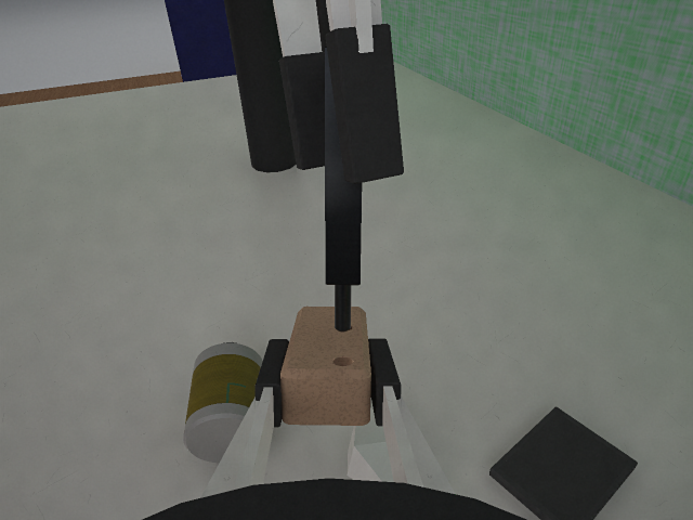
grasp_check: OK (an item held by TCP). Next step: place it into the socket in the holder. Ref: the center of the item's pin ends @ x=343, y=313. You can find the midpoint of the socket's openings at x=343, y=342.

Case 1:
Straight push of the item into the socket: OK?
Yes. It's lined up and straight, so push it straight in.
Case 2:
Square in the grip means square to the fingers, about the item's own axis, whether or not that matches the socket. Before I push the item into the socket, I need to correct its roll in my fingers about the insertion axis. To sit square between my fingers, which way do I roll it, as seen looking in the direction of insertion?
Counterclockwise
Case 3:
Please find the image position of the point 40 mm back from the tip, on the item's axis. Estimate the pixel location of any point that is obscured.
x=344, y=187
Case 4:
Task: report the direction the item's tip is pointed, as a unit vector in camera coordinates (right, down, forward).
[0.00, 0.96, 0.27]
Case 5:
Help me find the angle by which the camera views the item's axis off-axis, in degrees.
69°
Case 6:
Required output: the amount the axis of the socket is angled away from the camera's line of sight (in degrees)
65°
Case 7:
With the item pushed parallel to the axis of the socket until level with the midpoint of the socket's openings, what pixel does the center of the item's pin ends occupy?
x=343, y=342
